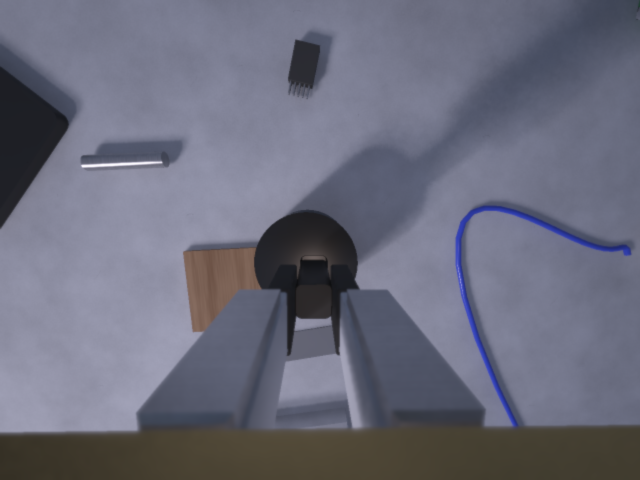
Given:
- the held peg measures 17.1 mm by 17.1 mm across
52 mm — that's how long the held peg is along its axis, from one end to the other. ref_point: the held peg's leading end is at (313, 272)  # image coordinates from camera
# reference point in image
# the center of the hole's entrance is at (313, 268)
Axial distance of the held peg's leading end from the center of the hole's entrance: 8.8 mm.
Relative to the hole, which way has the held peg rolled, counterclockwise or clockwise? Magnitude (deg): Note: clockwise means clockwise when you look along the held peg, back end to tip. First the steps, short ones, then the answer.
Across its tip, its midline runs from (301, 272) to (326, 272)
Matched to the hole, that would run from (301, 272) to (326, 272)
So it's rolled about 0°
So: 0 deg
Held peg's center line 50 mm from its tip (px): (313, 300)
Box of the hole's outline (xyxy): [300, 256, 327, 281]
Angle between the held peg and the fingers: 0 deg
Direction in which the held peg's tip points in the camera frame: [-0.02, -0.14, 0.99]
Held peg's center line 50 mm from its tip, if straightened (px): (313, 300)
